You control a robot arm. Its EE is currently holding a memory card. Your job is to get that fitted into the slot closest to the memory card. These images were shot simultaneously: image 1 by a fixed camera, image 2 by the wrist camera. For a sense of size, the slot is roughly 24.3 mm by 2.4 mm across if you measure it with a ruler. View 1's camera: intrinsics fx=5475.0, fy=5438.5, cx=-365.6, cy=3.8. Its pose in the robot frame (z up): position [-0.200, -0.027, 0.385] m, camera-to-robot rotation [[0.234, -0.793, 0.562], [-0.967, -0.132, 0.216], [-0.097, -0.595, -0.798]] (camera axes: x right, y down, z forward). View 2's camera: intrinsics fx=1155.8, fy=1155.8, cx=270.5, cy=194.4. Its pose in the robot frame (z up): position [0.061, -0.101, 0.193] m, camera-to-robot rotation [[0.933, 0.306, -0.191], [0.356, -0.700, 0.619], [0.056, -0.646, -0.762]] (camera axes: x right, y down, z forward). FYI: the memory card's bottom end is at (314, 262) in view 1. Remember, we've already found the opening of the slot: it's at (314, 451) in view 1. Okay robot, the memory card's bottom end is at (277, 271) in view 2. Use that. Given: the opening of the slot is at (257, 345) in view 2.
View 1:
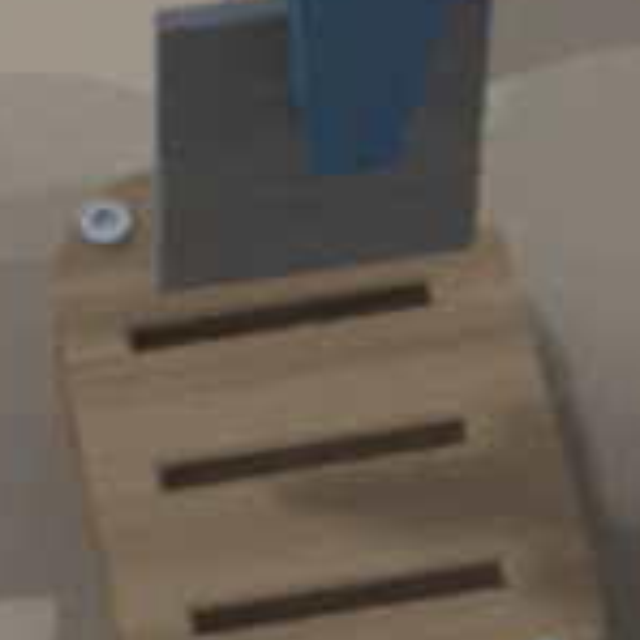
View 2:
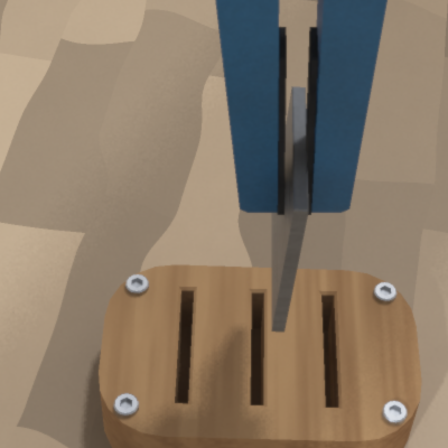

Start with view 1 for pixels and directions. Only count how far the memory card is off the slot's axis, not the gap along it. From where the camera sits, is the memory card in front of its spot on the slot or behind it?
behind
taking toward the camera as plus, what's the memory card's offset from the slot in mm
-2.3 mm
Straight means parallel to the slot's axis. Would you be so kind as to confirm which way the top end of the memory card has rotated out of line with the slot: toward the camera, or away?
Away
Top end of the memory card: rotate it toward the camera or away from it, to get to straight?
Toward
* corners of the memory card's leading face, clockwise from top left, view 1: (155, 274), (468, 228), (474, 250), (160, 296)
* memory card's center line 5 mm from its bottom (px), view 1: (316, 222)
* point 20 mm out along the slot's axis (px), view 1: (314, 313)
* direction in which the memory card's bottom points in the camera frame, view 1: [0.08, 0.63, 0.77]
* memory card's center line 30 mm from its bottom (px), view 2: (298, 154)
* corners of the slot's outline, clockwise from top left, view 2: (251, 290), (264, 291), (264, 404), (250, 403)
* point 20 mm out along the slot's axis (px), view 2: (263, 281)
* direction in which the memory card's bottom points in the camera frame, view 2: [-0.10, 0.62, 0.78]
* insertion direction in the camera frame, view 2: [-0.06, 0.65, 0.76]
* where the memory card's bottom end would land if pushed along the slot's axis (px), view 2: (269, 348)
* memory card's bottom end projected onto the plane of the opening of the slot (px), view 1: (314, 427)
